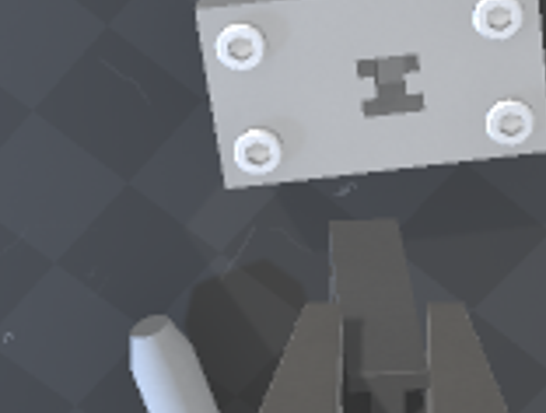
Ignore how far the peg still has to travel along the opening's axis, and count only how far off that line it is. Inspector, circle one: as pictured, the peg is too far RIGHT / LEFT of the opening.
Left

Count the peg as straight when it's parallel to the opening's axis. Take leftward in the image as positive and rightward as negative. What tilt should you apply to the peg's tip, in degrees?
-5°

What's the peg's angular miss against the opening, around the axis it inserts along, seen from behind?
8 degrees clockwise

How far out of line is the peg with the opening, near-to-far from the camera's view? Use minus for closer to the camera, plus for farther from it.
+6.3 mm

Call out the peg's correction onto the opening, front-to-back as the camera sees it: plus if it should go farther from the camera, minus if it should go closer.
-6.3 mm

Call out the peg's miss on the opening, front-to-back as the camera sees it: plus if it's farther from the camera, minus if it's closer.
+6.3 mm
